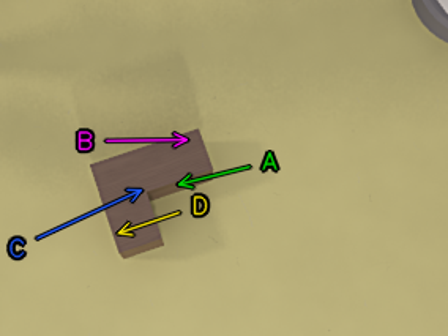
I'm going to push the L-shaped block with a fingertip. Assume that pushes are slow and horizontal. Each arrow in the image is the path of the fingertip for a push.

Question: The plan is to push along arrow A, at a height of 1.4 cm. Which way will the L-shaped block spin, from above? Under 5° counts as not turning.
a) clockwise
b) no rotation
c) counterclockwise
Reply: b
